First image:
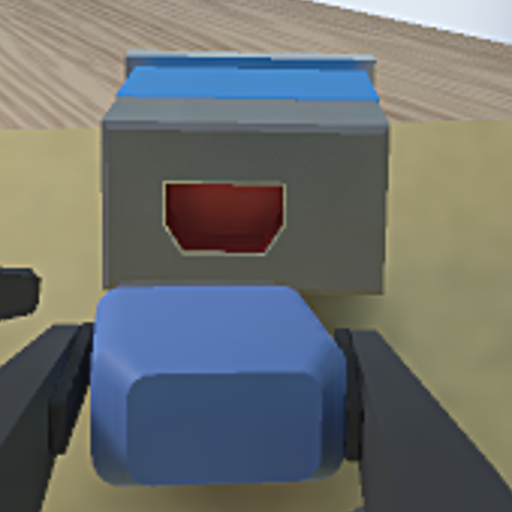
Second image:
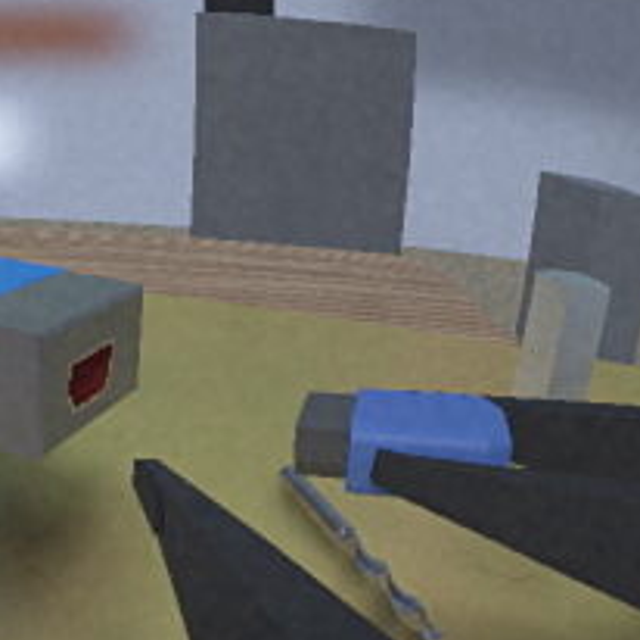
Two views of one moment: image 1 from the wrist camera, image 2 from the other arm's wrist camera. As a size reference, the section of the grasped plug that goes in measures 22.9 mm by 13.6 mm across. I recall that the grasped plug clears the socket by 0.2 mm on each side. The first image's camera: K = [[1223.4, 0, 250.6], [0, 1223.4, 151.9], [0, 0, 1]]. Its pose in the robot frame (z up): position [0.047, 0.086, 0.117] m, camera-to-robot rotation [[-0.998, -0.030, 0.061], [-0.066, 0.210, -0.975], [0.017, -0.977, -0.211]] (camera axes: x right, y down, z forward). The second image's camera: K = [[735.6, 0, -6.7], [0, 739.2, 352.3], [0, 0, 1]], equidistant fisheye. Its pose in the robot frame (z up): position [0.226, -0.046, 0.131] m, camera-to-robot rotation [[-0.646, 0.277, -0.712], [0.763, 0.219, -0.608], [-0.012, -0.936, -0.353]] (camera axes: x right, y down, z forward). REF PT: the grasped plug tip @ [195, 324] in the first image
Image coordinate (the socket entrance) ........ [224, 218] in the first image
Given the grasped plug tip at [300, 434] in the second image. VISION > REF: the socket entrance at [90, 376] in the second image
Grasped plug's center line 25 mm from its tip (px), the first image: [207, 368]
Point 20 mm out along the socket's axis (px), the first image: [220, 247]
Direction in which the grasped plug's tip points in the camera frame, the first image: [-0.11, -0.08, 0.99]
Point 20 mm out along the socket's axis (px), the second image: [155, 393]
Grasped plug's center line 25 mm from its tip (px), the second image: [401, 442]
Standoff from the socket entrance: 60.8 mm
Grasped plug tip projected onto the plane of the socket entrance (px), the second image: [86, 379]
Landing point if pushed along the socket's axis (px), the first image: [212, 217]
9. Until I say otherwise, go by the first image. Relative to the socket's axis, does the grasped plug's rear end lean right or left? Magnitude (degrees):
Right, 5.8°
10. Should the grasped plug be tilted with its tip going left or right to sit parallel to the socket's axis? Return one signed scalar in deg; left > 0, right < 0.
-5.8
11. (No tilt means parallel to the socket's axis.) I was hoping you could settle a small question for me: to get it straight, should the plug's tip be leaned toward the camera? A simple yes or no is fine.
Yes
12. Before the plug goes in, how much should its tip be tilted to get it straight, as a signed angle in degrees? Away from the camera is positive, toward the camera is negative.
-8.3°
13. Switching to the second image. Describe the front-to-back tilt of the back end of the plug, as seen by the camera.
Leaning away from the camera
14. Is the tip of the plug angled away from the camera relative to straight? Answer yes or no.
no
